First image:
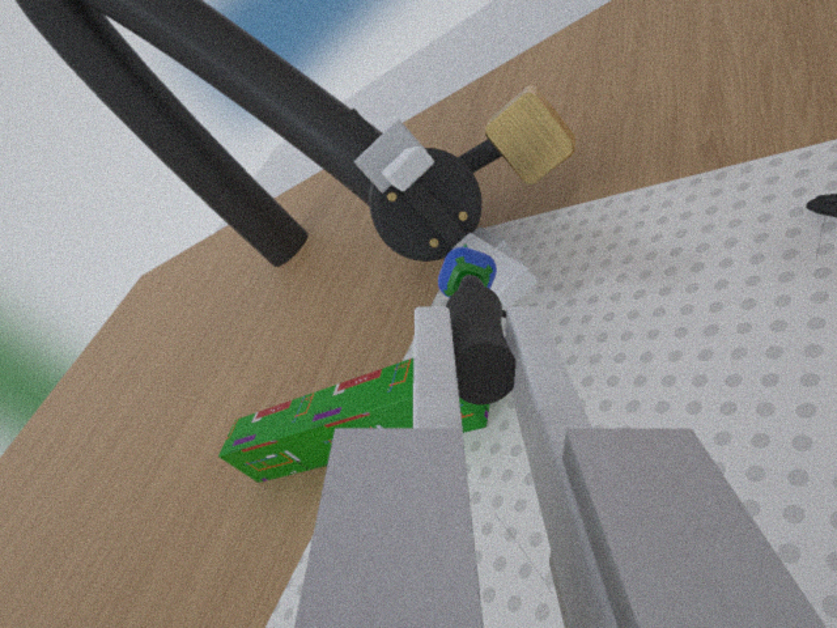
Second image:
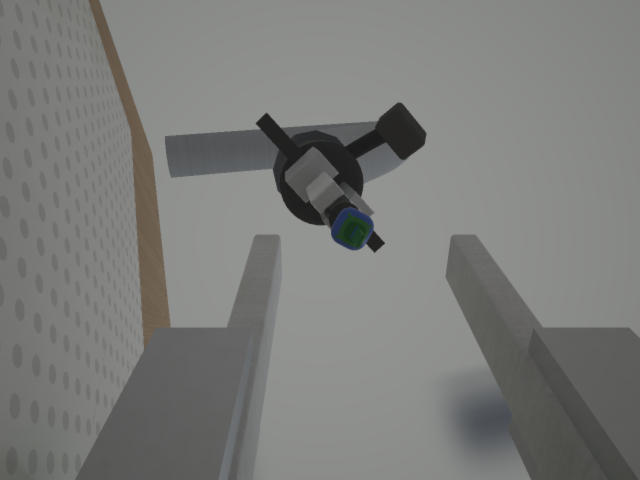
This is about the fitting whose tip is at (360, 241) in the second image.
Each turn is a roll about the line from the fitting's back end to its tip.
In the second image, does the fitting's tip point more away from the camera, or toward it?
toward

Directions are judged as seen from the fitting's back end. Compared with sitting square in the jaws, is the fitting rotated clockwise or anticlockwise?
clockwise

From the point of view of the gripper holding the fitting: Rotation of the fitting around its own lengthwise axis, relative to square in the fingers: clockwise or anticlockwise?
clockwise

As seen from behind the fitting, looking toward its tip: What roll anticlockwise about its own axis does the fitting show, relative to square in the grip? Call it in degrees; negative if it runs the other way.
-19

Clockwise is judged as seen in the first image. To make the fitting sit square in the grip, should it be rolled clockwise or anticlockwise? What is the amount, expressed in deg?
anticlockwise, 19°
